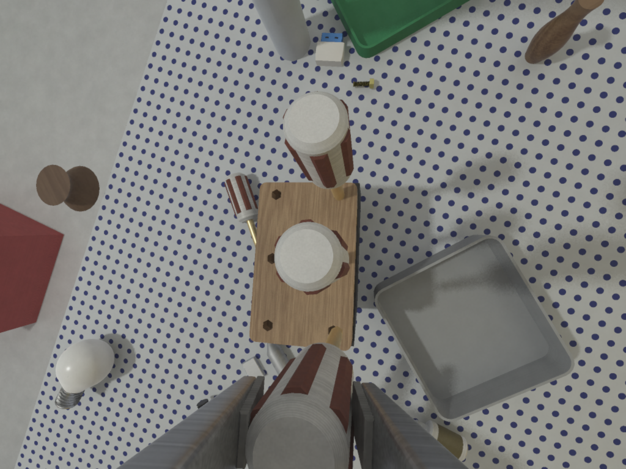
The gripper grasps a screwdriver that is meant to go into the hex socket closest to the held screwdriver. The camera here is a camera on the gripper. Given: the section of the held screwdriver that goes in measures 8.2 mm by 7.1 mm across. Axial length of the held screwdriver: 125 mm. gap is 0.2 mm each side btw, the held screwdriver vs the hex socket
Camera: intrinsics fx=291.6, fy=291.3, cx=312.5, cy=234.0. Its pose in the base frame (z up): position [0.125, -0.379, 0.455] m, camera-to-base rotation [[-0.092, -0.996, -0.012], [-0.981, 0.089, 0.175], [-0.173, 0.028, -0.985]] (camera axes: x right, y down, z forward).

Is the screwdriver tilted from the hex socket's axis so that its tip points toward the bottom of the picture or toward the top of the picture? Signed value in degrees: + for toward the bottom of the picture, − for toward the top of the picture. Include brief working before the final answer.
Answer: Tip at [337, 332]
50 mm back along its center line: [328, 356]
If it were straight, that would be at [328, 355]
The difference has a component of 0.8 px toward the bottom of the picture
At about 2.18 px/mm, that's 0.8 / 2.18 = 0.4 mm
Its tail end leans asin(0.4 / 50) = 0° that way
So: 0

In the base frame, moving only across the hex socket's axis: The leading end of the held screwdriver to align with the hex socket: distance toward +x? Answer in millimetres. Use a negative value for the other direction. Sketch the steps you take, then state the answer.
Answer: Move to the right ≈ -4.6 mm, along [-0.07, -1.00, -0.01]
Move toward the bottom of the picture ≈ 4.0 mm, along [-0.99, 0.07, 0.14]
x: -4.6 × -0.07 + 4.0 × -0.99 = -3.6 mm
So: -3.6

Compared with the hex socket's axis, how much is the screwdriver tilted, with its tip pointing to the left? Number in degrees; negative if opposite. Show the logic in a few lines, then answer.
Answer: Tip at [337, 332]
50 mm back along its center line: [328, 356]
If it were straight, that would be at [328, 355]
The difference has a component of 0.8 px to the right
At about 2.09 px/mm, that's 0.8 / 2.09 = 0.4 mm
Its tail end leans asin(0.4 / 50) = 0° that way
So: 0

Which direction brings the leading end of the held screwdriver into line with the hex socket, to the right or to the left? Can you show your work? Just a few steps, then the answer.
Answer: Tip at [337, 332], hex socket at [333, 331]
Gap along the axis ≈ 20.9 mm
Pushed straight in, it lands at [339, 325]
Its miss has a component of 6.5 px to the right
Scale that way ≈ 1.4 px/mm
Offset = 6.5 / 1.4 = 4.6 mm
So: left

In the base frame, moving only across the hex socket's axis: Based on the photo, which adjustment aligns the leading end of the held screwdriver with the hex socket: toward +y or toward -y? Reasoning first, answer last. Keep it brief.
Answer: Move to the right ≈ -4.6 mm, along [-0.07, -1.00, -0.01]
Move toward the bottom of the picture ≈ 4.0 mm, along [-0.99, 0.07, 0.14]
y: -4.6 × -1.0 + 4.0 × 0.07 = 4.9 mm
So: +y

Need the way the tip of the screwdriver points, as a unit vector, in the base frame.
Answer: [-0.13, 0.02, -0.99]

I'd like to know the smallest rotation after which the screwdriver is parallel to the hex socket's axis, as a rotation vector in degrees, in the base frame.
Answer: [0, 0, 0]

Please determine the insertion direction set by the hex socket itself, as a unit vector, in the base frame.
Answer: [-0.14, 0.02, -0.99]

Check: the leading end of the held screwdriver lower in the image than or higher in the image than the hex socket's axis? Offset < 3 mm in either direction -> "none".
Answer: higher

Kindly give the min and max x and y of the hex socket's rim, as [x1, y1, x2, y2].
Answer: [327, 325, 338, 337]

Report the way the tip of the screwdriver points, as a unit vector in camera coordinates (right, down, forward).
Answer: [0.16, 0.10, 0.98]

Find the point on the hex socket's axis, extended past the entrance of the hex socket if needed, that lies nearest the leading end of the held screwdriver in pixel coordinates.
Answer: [329, 338]

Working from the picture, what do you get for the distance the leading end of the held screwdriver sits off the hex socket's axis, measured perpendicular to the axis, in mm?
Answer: 6.1
